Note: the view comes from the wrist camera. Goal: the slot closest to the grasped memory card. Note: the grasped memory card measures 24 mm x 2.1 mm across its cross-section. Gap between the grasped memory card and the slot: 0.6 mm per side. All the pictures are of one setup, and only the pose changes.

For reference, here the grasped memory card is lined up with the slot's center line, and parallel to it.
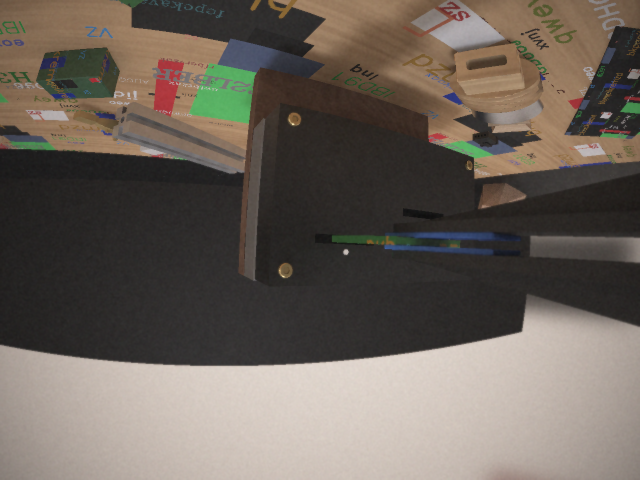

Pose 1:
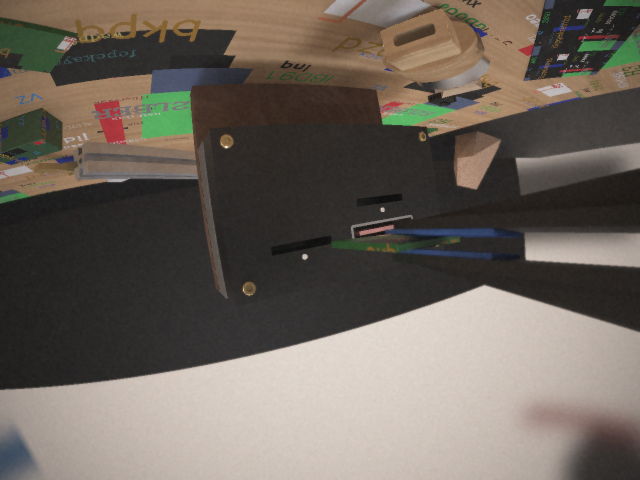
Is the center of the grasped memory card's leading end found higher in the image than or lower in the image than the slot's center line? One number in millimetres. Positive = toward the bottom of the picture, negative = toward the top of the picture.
-2.6
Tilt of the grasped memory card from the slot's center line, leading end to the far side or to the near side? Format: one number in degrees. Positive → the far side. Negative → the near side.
0
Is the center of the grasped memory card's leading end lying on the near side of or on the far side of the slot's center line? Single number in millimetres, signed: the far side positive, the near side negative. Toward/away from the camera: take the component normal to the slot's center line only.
12.5
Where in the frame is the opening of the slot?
[302, 245]
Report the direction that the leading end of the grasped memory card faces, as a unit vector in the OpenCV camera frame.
[-0.45, -0.01, 0.89]

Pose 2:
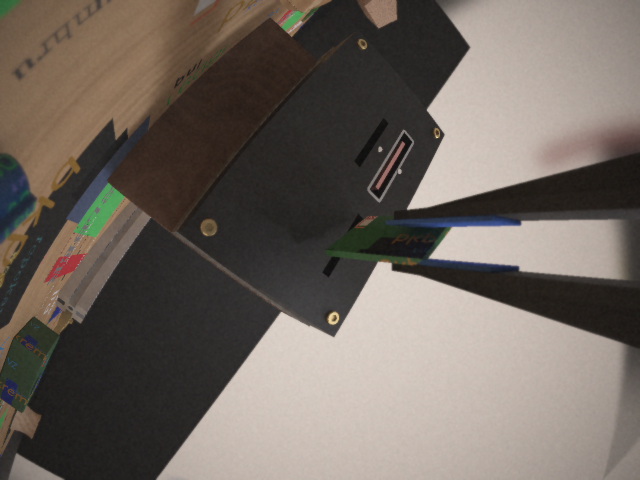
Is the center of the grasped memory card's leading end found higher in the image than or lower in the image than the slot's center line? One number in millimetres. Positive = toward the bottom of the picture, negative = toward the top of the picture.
-3.6
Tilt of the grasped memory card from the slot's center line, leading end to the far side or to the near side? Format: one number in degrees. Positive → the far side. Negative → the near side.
-15
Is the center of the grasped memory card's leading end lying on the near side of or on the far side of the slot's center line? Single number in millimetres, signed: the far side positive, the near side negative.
-3.5
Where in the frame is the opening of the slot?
[343, 244]
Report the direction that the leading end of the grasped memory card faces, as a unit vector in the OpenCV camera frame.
[-0.71, -0.05, 0.70]
